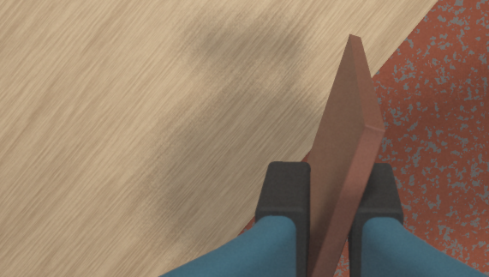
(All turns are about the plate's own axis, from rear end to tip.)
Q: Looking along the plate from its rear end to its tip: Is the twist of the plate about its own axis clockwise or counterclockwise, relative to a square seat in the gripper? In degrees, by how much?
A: Clockwise, 17°

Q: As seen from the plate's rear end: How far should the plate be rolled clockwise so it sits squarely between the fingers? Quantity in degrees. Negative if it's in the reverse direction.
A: -17

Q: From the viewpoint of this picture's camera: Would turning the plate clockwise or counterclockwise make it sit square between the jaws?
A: Counterclockwise

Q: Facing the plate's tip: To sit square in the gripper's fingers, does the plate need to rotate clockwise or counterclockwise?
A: Clockwise
